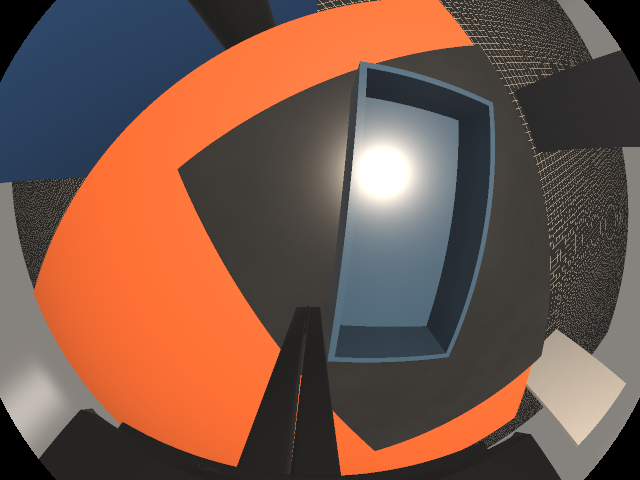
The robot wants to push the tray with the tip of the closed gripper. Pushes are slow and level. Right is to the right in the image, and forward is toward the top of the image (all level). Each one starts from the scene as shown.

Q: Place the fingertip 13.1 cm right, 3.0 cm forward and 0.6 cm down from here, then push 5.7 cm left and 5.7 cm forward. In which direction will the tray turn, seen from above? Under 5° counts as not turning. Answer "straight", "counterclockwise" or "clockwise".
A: counterclockwise

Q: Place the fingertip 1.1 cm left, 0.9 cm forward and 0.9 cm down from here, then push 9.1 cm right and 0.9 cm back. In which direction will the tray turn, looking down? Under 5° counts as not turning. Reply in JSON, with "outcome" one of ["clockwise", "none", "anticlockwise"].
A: {"outcome": "anticlockwise"}

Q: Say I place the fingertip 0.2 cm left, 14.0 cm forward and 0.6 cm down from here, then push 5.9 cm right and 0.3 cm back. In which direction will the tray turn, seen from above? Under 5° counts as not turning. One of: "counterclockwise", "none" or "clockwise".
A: clockwise

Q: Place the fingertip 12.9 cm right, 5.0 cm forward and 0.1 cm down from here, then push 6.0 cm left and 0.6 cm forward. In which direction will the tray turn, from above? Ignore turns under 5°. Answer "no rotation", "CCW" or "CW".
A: no rotation

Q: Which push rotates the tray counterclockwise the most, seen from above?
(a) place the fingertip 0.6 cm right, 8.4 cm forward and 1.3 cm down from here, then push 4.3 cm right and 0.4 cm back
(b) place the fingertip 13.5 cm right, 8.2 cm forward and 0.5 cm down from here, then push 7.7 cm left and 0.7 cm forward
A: (b)

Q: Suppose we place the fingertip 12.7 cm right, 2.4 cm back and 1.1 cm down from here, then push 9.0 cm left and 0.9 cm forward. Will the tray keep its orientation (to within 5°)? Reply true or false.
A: false

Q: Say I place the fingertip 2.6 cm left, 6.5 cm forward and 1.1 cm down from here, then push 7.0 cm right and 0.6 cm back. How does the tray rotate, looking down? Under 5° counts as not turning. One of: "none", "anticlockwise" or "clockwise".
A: none

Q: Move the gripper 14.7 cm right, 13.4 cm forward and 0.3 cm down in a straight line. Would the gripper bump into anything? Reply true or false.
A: true

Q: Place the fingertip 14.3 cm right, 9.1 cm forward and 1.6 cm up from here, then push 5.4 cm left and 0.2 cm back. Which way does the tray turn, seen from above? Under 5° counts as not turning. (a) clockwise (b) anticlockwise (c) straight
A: b

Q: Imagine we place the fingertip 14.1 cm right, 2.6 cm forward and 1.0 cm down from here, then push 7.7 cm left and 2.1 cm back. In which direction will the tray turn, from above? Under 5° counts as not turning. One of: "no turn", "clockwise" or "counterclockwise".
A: clockwise

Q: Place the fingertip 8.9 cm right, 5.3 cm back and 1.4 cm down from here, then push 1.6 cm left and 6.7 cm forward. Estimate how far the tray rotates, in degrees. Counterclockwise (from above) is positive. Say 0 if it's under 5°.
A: 0

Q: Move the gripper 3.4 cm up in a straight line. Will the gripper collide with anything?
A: No
